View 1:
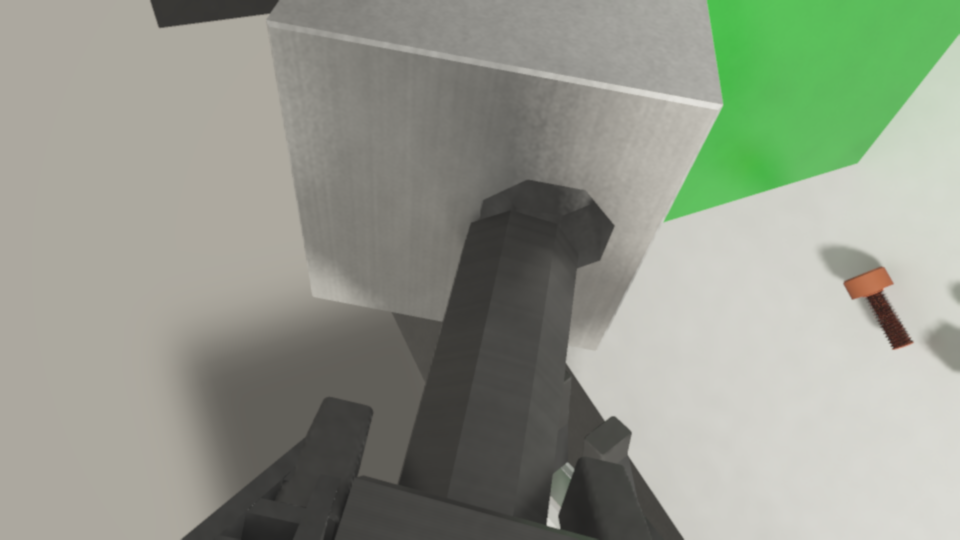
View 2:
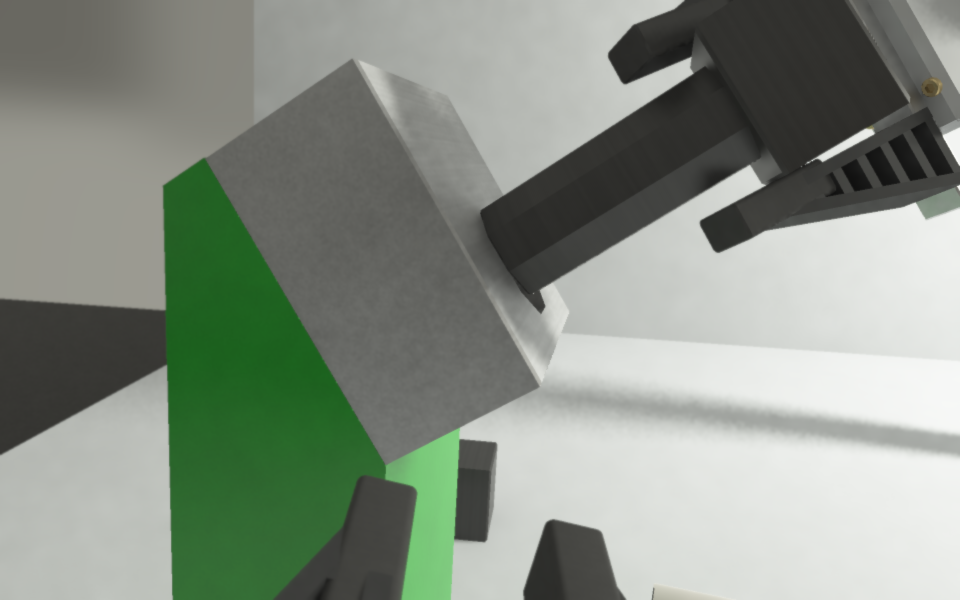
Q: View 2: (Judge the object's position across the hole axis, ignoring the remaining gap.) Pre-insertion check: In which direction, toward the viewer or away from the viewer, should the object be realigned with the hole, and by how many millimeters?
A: Away from the viewer, 7 mm

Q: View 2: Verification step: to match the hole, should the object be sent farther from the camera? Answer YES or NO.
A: YES

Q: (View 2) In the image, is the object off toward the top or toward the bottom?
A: Top

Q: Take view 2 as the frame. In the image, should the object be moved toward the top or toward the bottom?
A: Bottom

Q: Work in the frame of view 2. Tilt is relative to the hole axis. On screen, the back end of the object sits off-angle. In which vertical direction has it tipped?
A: Up

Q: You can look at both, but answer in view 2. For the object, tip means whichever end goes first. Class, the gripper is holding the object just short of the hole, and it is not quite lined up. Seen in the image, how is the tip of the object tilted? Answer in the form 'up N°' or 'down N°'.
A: down 2°

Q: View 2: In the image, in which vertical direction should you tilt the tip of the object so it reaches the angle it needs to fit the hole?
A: Up
